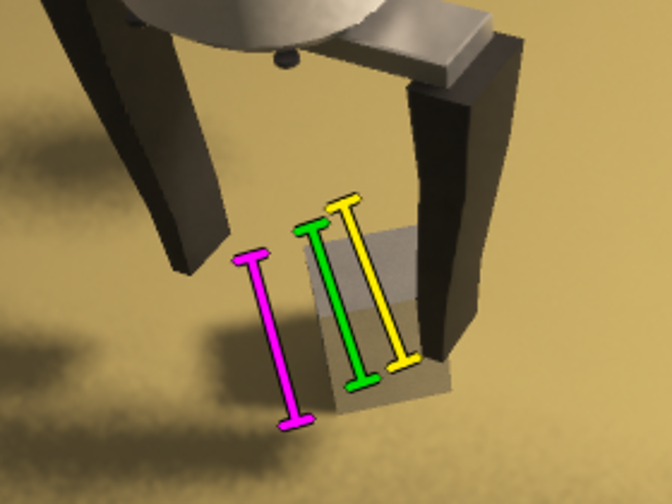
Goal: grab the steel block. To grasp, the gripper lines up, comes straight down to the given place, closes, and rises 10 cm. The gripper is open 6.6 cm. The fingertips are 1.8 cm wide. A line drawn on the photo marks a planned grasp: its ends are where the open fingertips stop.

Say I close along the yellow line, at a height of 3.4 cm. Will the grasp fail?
No
